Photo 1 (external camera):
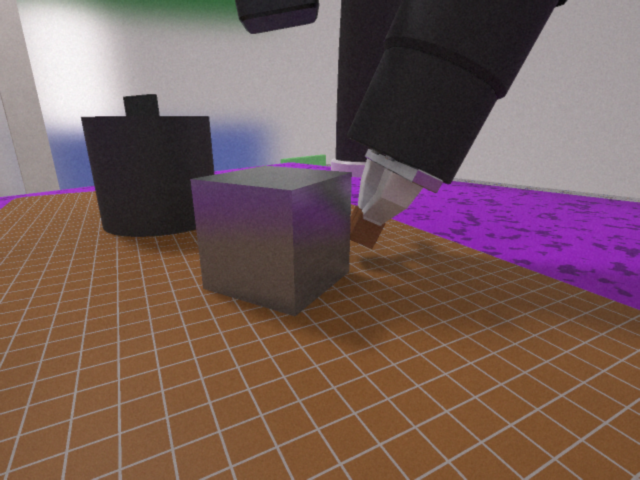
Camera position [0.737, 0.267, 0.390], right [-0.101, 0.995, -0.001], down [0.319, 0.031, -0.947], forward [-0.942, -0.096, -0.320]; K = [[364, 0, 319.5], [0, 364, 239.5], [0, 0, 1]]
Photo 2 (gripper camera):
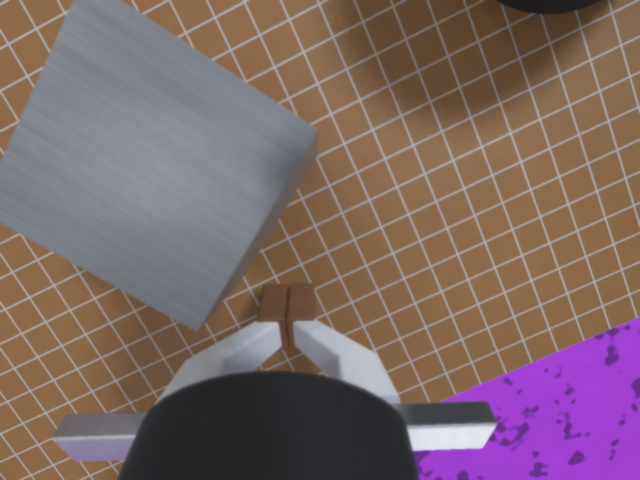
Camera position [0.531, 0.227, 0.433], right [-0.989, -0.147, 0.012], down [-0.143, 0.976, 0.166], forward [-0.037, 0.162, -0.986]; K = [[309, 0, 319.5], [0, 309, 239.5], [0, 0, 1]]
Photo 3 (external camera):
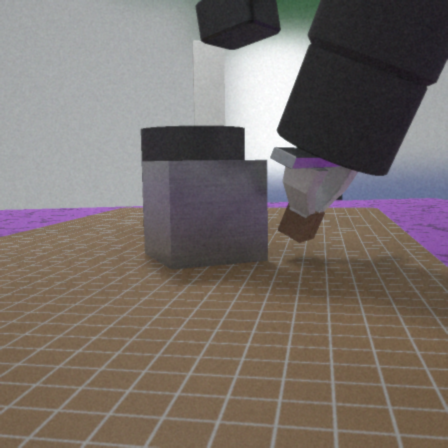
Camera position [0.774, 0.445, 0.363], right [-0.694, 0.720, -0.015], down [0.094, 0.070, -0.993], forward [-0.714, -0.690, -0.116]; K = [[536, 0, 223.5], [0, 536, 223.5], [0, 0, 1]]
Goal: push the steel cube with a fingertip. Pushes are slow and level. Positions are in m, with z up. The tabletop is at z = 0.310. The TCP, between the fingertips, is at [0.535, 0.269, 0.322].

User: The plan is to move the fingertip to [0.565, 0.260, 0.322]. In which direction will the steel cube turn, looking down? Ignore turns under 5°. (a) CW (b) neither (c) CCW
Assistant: a

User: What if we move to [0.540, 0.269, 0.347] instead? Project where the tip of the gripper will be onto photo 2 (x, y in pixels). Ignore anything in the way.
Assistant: [263, 325]

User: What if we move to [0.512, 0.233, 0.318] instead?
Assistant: [363, 210]
